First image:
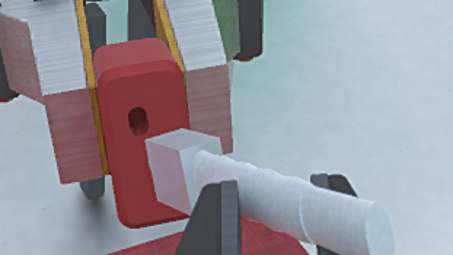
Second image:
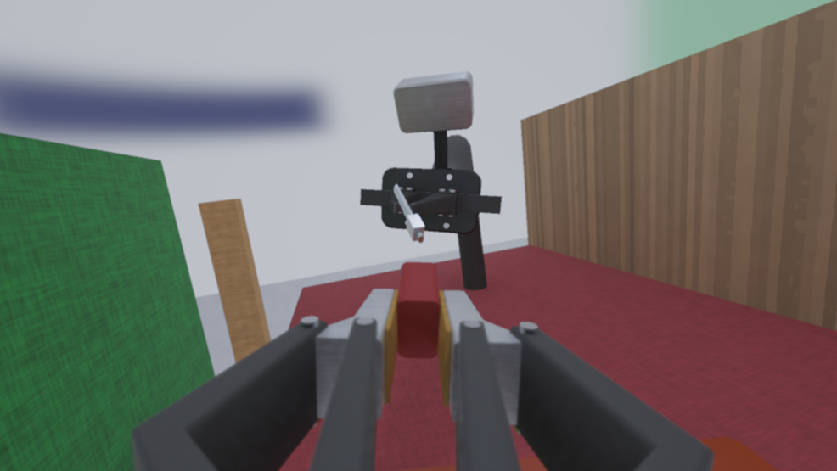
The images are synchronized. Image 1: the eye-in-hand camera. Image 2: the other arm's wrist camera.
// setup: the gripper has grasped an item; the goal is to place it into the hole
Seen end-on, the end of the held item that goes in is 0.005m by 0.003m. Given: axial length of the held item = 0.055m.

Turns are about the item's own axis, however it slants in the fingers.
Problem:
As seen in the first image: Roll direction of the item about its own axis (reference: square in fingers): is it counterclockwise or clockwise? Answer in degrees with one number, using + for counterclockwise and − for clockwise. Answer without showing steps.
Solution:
+8

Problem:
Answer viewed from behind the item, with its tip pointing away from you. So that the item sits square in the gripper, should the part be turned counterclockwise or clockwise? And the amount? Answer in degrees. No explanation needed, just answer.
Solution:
8° clockwise
